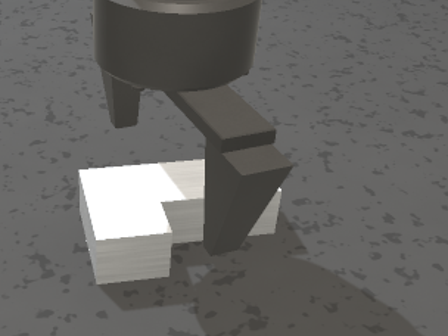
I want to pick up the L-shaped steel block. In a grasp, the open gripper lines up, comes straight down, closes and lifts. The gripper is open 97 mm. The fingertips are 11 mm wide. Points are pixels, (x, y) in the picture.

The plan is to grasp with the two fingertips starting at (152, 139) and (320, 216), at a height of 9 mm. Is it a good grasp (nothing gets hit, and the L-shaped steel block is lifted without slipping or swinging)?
No.
